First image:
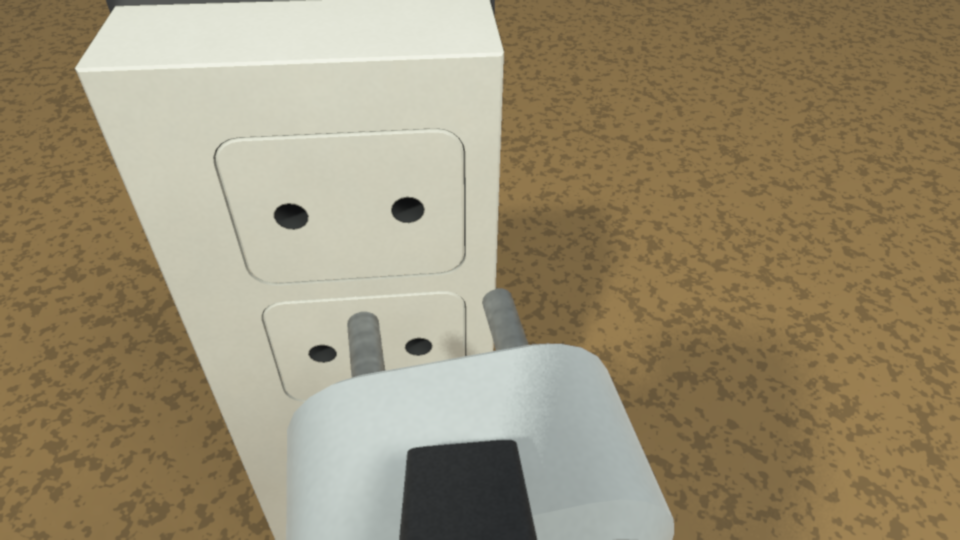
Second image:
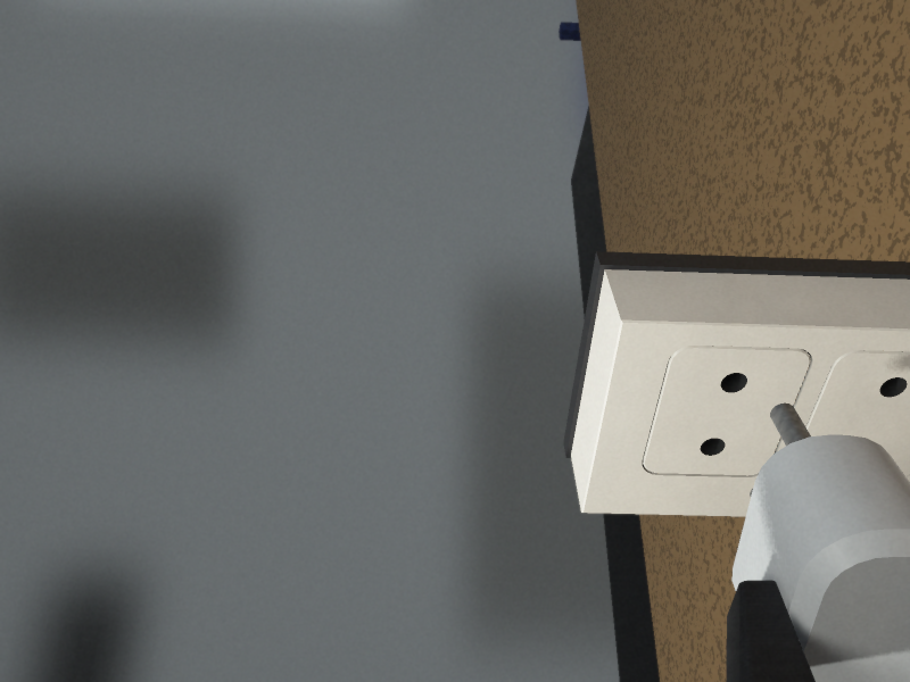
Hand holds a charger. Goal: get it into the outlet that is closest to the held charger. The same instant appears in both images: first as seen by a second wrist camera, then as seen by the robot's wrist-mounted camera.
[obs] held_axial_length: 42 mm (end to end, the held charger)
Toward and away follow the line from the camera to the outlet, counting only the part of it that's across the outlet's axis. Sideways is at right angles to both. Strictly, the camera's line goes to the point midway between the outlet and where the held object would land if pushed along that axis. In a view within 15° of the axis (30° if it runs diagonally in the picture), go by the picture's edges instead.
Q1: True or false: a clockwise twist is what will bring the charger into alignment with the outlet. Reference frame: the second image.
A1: True
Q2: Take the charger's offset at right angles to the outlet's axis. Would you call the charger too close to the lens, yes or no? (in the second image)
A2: Yes
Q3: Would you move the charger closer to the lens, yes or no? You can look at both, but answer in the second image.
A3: No
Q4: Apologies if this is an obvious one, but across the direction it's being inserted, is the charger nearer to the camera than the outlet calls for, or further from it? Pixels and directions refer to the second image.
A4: nearer
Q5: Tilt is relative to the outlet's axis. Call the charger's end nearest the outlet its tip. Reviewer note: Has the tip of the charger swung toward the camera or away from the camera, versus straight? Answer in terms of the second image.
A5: The tip has swung 6° away from the camera.
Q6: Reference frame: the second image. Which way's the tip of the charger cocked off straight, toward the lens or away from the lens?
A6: Away
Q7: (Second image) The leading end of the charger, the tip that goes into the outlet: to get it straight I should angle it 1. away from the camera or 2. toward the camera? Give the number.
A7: 2
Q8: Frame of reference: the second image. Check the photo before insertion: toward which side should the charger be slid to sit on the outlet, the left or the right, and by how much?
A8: The left, 5 mm
